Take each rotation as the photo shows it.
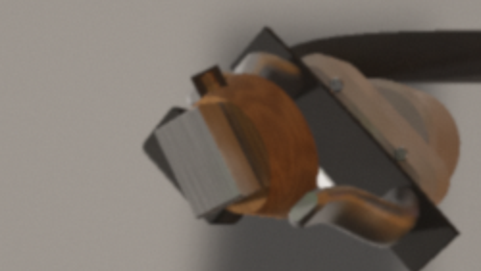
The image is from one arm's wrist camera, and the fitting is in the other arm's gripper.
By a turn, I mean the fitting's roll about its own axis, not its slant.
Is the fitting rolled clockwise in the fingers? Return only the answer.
yes
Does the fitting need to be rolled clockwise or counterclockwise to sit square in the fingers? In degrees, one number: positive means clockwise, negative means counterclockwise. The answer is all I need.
-17.7
